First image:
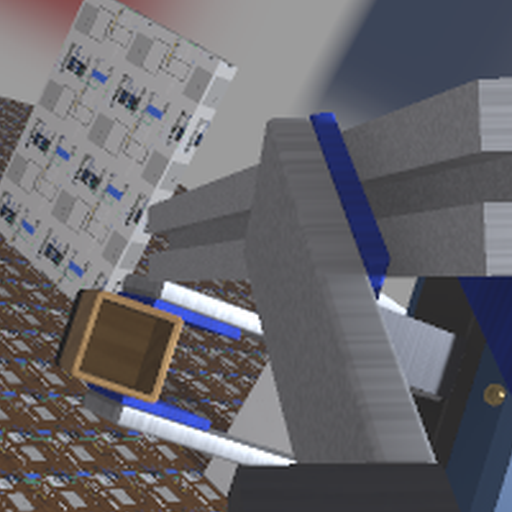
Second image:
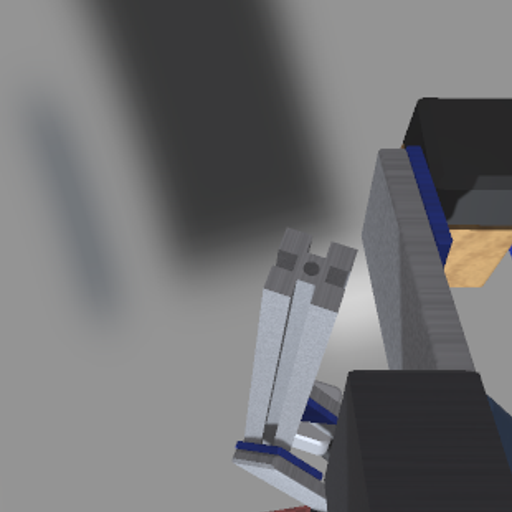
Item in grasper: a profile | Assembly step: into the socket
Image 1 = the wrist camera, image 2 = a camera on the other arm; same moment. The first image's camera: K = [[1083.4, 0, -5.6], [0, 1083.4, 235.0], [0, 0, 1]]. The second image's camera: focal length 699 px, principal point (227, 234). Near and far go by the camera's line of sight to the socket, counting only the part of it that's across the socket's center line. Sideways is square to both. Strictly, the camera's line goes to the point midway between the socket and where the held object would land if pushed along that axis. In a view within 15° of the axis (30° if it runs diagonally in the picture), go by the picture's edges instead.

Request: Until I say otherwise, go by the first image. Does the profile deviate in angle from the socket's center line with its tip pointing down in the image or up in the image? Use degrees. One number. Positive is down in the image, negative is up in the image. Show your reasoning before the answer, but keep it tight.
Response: Tip at (184, 243)
50 mm back along its center line: (256, 231)
If it were straight, that would be at (256, 231)
The difference has a component of 0.0 px down in the image
At about 6.45 px/mm, that's 0.0 / 6.45 = 0.0 mm
Its back end leans asin(0.0 / 50) = 0° that way
=> 0

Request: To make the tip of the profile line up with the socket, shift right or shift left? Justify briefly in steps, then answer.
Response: Tip at (184, 243), socket at (127, 346)
Gap along the axis ≈ 2.1 mm
Pushed straight in, it lands at (182, 243)
Its miss has a component of 56.0 px right
Scale that way ≈ 4.91 px/mm
Offset = 56.0 / 4.91 = 11.4 mm
=> left

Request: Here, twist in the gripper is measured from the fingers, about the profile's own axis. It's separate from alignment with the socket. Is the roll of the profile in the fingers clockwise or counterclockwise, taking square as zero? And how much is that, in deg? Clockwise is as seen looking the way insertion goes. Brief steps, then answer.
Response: Across its tip, its midline runs from (183, 206) to (185, 280)
Square in the fingers, that would run from (183, 206) to (185, 280)
So it's rolled about 0°
=> 0 degrees

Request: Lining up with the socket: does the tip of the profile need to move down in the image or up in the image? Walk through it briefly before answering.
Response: Tip at (184, 243), socket at (127, 346)
Gap along the axis ≈ 2.1 mm
Pushed straight in, it lands at (182, 243)
Its miss has a component of 103.0 px up in the image
Scale that way ≈ 4.96 px/mm
Offset = 103.0 / 4.96 = 20.8 mm
=> down

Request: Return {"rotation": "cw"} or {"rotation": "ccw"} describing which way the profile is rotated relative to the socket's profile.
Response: {"rotation": "ccw"}
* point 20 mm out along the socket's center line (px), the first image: (145, 353)
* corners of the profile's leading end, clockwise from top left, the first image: (146, 206), (220, 205), (222, 279), (148, 281)
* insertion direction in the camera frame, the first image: [-0.05, 0.05, 1.00]
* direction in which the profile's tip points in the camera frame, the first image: [-0.05, 0.05, 1.00]
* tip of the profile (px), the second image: (311, 268)
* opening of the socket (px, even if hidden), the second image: (429, 246)
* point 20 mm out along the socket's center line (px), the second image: (405, 292)
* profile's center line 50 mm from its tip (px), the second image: (288, 362)
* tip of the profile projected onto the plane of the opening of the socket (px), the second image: (312, 263)
